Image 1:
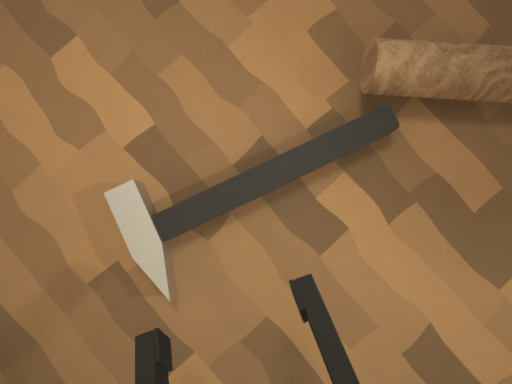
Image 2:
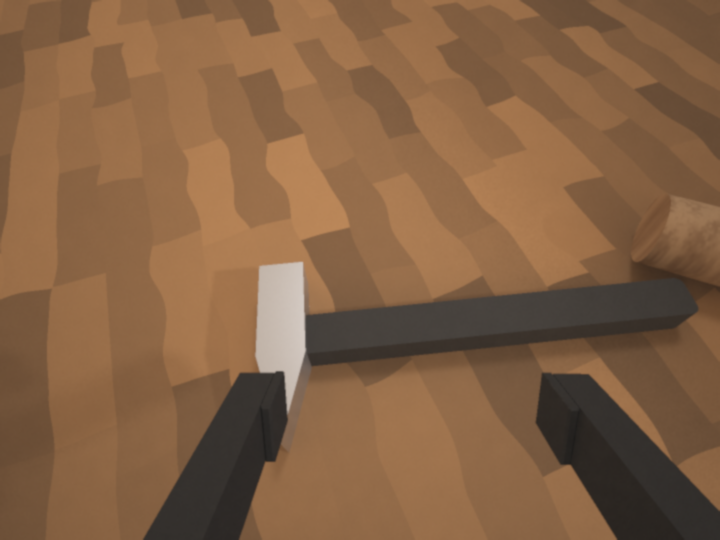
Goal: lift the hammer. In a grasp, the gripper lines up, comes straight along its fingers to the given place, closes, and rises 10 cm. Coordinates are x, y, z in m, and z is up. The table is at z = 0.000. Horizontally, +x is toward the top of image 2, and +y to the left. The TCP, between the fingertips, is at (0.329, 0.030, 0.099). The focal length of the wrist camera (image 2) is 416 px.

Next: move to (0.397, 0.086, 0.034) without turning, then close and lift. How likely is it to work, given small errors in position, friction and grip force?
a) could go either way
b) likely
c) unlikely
c

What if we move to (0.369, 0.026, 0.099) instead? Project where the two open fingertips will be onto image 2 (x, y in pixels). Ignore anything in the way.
(311, 269) and (520, 269)

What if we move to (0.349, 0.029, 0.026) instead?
(321, 401) and (472, 402)

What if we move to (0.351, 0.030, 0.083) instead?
(302, 343) and (504, 344)

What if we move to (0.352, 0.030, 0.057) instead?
(311, 369) and (485, 369)

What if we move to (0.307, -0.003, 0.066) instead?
(408, 502) and (629, 505)

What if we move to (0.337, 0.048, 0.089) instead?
(233, 382) and (456, 383)

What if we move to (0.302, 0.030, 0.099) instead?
(275, 515) and (566, 519)

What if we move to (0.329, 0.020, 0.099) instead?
(325, 395) and (577, 397)
